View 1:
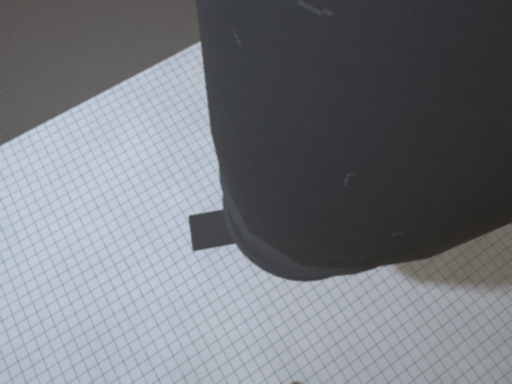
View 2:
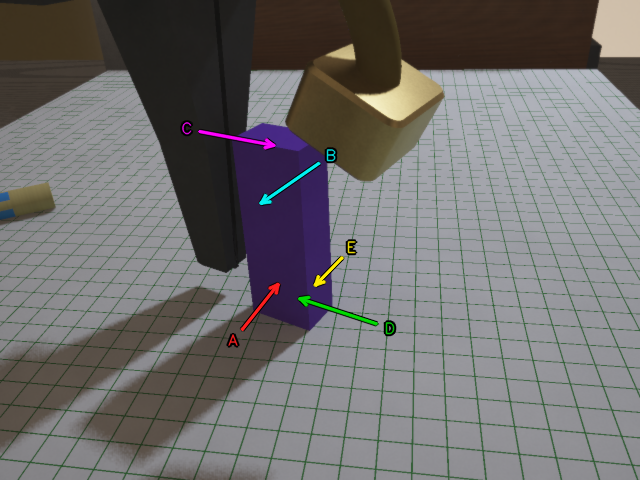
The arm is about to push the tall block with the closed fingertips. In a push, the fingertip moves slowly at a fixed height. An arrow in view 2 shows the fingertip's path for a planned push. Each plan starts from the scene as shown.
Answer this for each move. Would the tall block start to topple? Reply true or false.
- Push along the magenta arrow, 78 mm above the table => true
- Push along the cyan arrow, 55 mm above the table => true
